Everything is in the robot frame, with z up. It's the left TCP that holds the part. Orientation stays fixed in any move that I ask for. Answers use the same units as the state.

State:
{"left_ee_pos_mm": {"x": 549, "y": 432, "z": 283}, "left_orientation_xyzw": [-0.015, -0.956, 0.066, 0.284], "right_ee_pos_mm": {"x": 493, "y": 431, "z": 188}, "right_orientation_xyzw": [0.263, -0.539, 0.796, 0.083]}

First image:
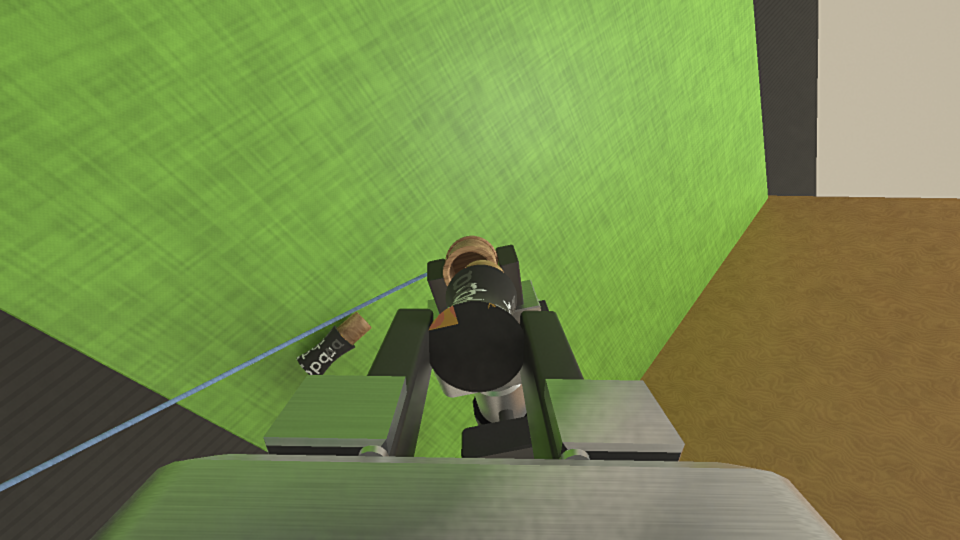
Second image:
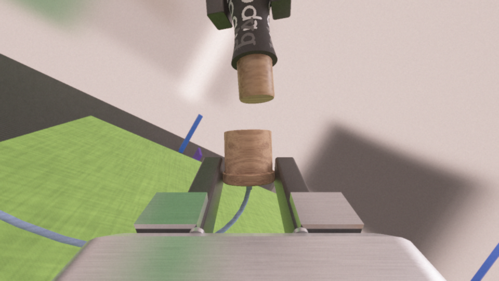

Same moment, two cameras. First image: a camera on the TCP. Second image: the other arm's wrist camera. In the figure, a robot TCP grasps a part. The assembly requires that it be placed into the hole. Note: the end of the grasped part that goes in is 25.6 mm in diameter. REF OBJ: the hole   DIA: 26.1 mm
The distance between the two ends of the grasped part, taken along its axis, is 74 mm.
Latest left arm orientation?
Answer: [-0.015, -0.956, 0.066, 0.284]
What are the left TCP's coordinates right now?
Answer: {"x": 549, "y": 432, "z": 283}
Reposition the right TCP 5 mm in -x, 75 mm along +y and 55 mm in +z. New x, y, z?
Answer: {"x": 488, "y": 506, "z": 243}
